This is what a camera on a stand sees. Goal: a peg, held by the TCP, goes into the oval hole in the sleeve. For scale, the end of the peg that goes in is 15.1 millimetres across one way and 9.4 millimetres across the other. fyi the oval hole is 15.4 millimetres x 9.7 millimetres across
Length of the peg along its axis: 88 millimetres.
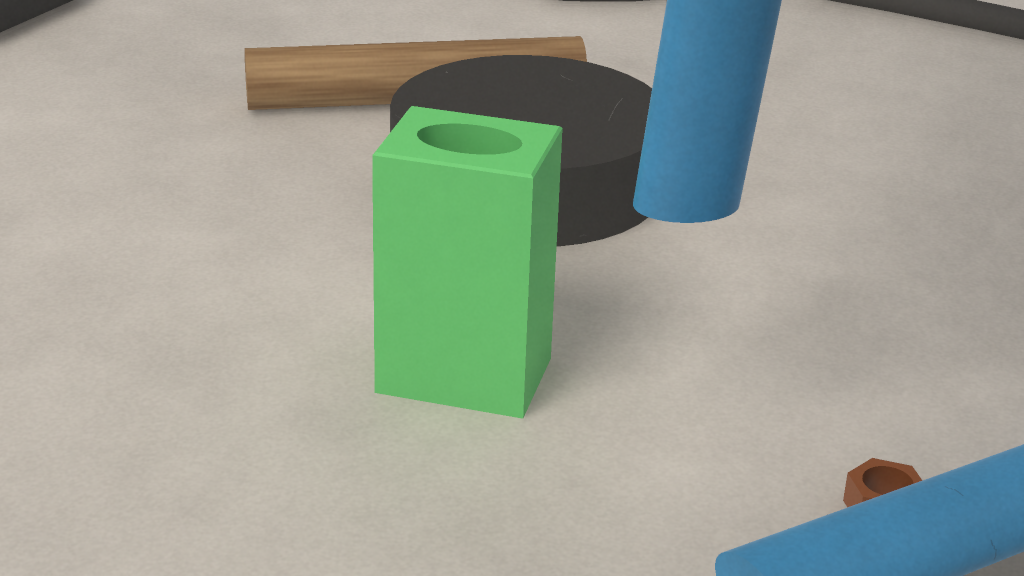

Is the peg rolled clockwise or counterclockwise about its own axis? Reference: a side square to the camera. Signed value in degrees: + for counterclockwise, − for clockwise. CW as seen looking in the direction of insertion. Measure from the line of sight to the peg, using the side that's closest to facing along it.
30
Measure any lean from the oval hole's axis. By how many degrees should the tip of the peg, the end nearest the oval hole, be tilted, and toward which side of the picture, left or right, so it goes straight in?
4° to the right
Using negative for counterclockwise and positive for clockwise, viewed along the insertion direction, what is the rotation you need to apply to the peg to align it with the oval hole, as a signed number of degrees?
+35°
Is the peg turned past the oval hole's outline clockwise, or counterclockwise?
counterclockwise
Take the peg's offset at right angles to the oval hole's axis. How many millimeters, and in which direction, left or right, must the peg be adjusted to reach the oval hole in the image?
30.3 mm, left
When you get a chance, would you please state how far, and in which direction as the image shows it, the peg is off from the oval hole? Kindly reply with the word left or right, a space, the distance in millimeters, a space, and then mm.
right 30.3 mm
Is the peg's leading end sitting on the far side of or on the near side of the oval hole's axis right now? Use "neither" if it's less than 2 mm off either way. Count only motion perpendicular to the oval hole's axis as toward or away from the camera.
near side
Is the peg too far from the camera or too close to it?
Too close to the camera, by 18.4 mm.
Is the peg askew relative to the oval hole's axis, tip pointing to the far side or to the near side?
far side
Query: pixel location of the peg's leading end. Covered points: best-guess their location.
(686, 204)
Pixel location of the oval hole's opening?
(469, 138)
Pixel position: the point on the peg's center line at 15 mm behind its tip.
(705, 103)
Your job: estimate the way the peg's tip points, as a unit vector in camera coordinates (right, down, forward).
[-0.11, 0.84, 0.54]
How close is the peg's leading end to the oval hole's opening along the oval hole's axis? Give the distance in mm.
0.7 mm
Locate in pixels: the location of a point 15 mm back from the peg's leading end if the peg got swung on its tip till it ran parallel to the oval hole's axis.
(696, 99)
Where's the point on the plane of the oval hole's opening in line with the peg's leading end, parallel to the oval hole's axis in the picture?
(686, 208)
